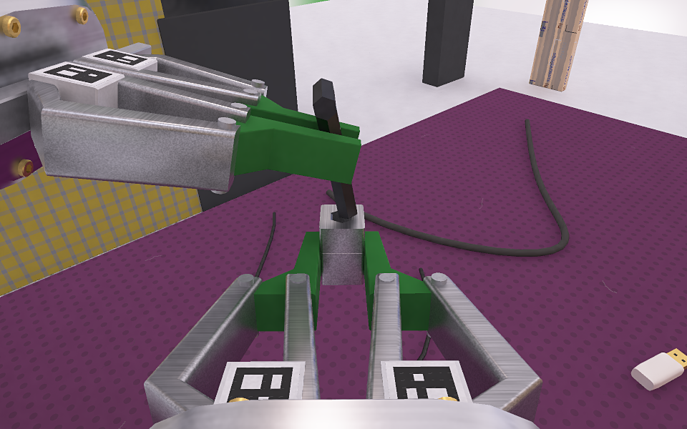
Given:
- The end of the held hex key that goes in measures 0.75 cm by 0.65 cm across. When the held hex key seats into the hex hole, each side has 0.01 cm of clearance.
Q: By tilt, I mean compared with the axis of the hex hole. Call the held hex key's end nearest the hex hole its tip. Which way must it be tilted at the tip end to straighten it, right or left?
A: left
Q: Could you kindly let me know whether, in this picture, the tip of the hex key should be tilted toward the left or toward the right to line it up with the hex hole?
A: The tip should be tilted toward the left.
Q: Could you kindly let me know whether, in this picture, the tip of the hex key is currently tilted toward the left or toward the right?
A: The tip is tilted toward the right.
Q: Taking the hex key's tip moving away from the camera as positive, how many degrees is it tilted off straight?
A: 4°
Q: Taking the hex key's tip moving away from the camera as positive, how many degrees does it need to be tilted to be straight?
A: -4°
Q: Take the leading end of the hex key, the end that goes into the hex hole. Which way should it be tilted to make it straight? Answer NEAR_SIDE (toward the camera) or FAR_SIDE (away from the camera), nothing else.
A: NEAR_SIDE
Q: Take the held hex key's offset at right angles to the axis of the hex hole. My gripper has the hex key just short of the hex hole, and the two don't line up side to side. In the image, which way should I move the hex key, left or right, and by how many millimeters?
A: Left, 2.1 mm
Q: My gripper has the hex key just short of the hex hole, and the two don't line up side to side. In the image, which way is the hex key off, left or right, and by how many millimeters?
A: Right, 2.1 mm
